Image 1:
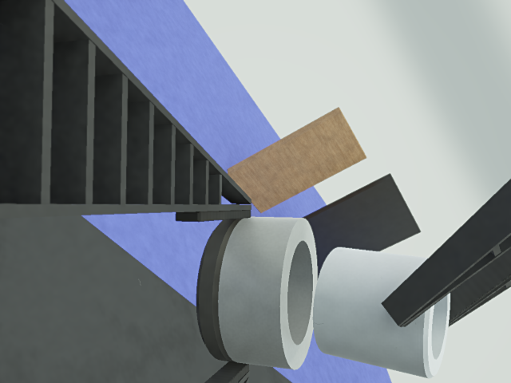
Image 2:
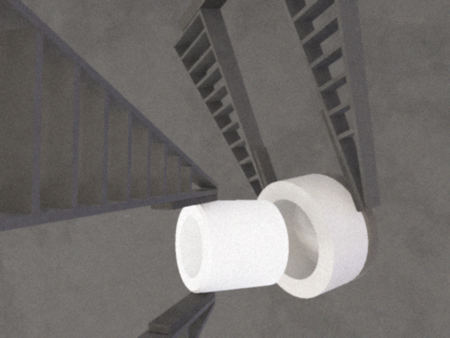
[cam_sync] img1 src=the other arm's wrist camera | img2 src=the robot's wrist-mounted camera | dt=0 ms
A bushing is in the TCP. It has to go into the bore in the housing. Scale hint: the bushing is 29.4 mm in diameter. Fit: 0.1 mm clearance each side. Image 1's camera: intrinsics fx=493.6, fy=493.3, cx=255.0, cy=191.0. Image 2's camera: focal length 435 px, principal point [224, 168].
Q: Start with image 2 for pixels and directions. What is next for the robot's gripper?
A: Tilt the bushing's rear end 11 degrees toward the bottom of the picture and 3 degrees toward the viewer, pivoting on its leading end. Move the bushing 2 mm toward the bottom of the picture and 1 mm toward the viewer. Then slide it straight in.
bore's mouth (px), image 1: [301, 291]
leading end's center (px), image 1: [334, 299]
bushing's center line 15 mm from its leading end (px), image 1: [388, 309]
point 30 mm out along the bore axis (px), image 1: [410, 299]
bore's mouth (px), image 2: [289, 239]
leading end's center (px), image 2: [264, 241]
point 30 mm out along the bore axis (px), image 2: [220, 261]
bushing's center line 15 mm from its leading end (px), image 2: [226, 244]
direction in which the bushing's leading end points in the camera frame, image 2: [0.89, 0.02, 0.45]
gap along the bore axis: 10 mm
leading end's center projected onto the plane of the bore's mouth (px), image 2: [285, 235]
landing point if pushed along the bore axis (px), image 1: [299, 297]
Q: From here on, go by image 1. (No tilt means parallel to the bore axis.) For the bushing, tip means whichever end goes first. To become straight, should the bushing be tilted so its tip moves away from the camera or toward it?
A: It should be tilted so its tip moves toward the camera.
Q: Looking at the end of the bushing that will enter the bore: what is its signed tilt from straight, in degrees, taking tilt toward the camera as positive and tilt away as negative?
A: -10°
